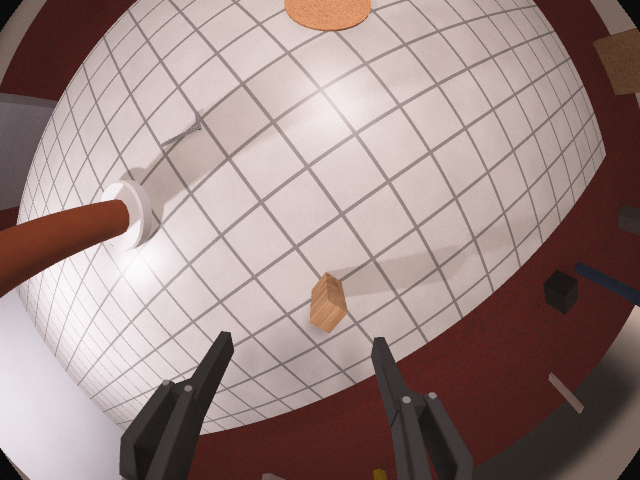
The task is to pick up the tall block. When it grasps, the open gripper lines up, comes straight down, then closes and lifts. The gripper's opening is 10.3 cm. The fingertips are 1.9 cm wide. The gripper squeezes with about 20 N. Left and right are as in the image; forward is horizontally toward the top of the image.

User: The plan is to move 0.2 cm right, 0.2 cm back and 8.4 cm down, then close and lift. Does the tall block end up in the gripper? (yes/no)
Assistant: yes
